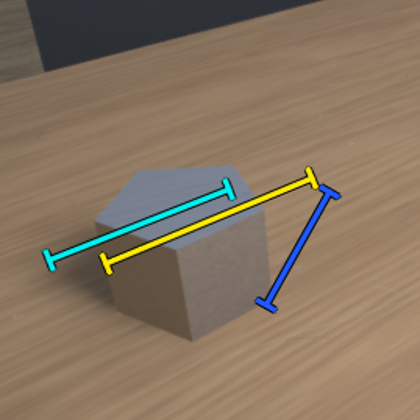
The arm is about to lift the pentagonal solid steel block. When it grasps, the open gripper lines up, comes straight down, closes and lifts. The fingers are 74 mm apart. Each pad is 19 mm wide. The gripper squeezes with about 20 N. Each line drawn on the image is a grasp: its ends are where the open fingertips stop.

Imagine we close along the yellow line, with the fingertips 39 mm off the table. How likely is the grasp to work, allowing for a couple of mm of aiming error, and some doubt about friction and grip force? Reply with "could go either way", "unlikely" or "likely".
unlikely
